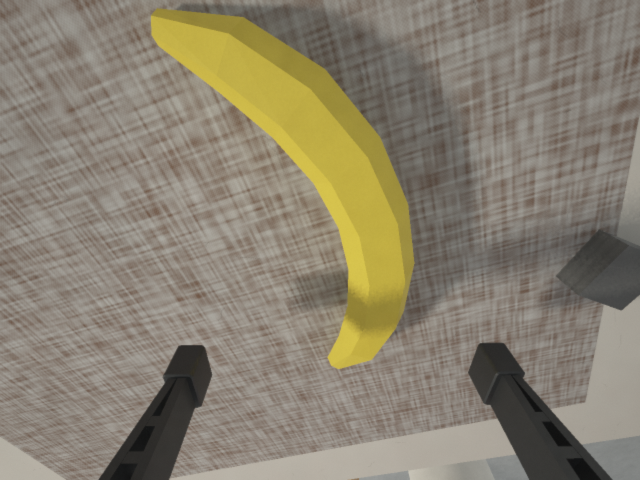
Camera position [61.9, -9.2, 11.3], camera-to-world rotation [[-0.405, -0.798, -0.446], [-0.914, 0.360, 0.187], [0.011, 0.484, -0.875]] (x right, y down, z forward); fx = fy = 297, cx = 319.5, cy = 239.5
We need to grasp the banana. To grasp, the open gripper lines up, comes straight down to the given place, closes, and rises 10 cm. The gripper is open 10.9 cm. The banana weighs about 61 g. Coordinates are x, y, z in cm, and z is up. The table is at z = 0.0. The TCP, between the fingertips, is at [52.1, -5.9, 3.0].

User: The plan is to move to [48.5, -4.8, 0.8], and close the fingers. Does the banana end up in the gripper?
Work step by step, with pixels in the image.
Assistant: Open fingertips: [243, 374] and [445, 372]
Their height above the table: 0.8 cm
Way in: clear.
The fingers overlap it by 0.2 cm from their tips.
They meet a corner or a slope.
That's too steep for friction to hold.
Answer: No

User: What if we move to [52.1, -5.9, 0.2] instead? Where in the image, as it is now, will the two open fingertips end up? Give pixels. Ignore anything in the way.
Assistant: [226, 314] and [446, 312]
